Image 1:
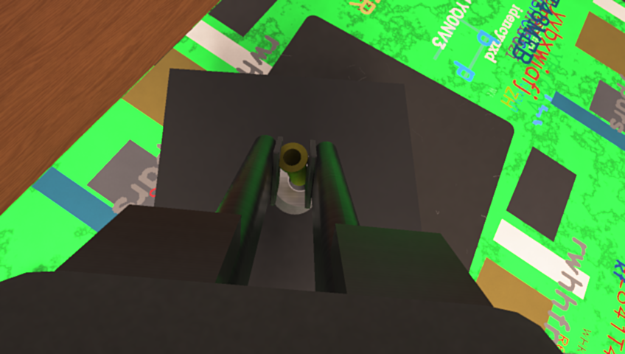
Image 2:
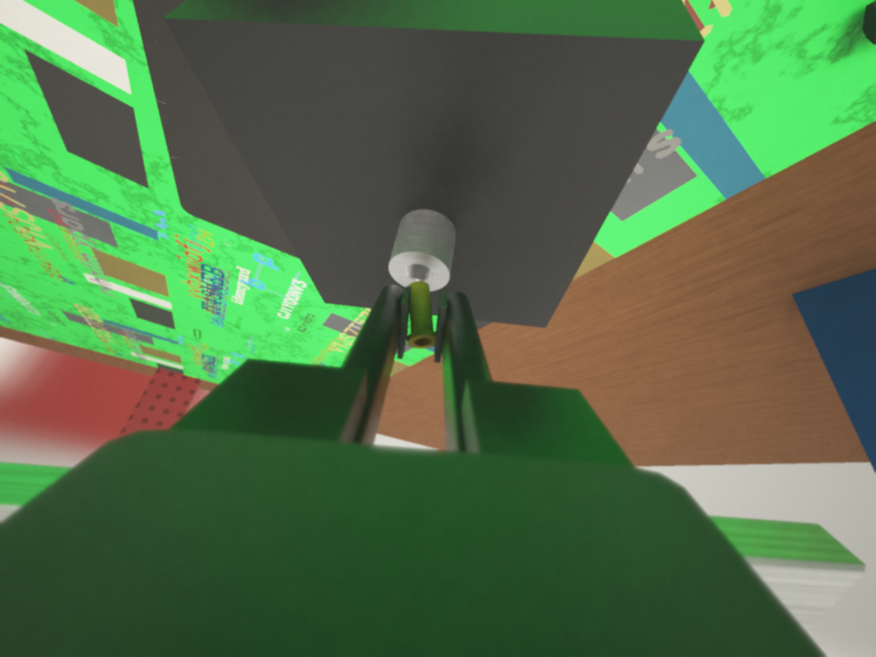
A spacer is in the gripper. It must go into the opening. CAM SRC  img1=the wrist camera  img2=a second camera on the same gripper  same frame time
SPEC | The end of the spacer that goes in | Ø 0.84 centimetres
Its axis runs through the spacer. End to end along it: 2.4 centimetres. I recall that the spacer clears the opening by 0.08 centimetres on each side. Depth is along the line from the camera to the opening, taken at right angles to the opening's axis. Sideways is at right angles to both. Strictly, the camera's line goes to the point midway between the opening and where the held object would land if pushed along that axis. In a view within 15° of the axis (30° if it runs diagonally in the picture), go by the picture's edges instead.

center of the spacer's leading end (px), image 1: (299, 176)
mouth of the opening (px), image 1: (299, 179)
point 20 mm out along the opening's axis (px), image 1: (306, 166)
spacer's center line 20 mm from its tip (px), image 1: (293, 160)
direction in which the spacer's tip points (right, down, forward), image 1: [0.09, 0.30, 0.95]
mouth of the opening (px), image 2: (419, 273)
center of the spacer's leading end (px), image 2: (418, 287)
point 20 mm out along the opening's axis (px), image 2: (410, 315)
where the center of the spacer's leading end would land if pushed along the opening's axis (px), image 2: (421, 272)
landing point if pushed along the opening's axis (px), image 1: (297, 180)
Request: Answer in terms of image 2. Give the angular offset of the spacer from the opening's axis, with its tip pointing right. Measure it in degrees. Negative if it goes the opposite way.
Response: -13.5
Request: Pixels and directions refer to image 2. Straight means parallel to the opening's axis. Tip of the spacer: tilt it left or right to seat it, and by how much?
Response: Right by 13.5°
